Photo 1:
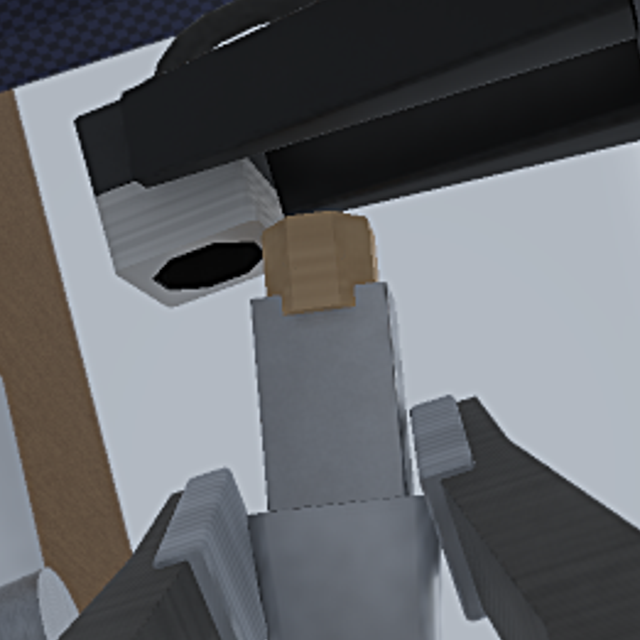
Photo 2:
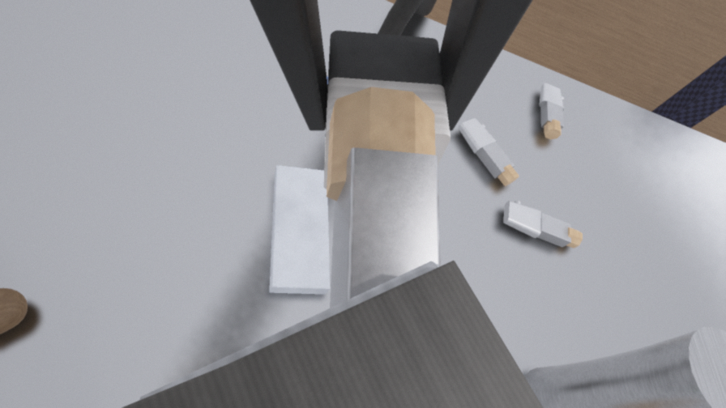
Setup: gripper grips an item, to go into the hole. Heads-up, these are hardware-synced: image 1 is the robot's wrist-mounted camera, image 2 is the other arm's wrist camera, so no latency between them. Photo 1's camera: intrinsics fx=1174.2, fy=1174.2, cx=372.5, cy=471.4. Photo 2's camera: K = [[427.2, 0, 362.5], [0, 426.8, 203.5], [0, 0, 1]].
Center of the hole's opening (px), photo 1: (210, 266)
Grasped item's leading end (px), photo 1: (318, 230)
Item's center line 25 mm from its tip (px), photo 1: (333, 401)
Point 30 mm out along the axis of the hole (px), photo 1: (265, 457)
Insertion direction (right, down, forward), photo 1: [-0.29, -0.95, 0.15]
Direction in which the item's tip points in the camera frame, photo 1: [-0.09, -0.99, 0.13]
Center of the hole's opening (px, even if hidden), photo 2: (381, 165)
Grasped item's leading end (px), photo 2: (380, 113)
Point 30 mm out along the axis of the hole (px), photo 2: (387, 319)
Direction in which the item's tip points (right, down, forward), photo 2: [0.02, -0.96, 0.28]
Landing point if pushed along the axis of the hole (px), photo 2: (380, 105)
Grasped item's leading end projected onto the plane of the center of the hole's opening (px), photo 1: (315, 220)
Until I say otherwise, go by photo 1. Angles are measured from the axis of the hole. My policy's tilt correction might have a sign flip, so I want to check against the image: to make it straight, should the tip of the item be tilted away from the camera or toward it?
The tip should be tilted away from the camera.
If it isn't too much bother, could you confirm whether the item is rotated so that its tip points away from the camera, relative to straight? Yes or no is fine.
No
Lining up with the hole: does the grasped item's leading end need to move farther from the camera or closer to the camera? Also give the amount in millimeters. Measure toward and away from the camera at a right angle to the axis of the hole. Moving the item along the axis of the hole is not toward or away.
6.2 mm farther
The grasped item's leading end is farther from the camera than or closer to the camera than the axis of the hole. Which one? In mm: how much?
6.2 mm closer
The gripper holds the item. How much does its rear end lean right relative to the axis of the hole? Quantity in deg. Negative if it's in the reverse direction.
-11
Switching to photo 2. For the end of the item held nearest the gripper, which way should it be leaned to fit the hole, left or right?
right
